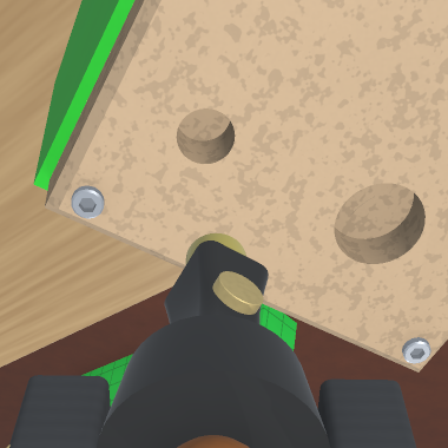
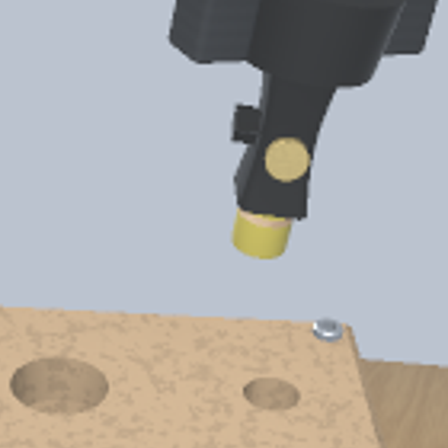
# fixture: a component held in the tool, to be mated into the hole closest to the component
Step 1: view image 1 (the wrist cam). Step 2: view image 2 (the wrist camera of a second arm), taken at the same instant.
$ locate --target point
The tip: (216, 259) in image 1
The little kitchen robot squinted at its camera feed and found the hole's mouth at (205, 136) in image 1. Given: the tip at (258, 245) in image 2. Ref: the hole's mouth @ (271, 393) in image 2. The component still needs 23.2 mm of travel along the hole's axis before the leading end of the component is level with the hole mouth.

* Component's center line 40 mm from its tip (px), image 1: (213, 438)
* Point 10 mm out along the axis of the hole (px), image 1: (209, 165)
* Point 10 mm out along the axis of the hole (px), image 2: (279, 341)
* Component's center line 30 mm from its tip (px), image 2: (300, 68)
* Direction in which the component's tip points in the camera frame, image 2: [-0.26, 0.85, 0.47]
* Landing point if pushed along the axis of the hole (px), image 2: (242, 368)
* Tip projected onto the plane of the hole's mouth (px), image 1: (207, 183)

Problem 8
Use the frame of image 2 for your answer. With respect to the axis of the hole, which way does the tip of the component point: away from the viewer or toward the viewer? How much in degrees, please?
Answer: 0°

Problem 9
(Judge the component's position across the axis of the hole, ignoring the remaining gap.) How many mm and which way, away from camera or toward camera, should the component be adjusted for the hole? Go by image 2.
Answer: 6 mm toward the camera.

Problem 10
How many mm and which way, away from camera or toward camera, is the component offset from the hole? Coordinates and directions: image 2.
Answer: 6 mm away from the camera.

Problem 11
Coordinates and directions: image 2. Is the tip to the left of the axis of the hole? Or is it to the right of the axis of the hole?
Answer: Left

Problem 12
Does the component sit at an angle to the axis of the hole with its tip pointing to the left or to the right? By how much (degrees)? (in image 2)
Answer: Left, 5°

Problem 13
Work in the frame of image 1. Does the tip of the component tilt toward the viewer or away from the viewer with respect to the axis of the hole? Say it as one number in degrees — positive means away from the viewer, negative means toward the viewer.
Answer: 4
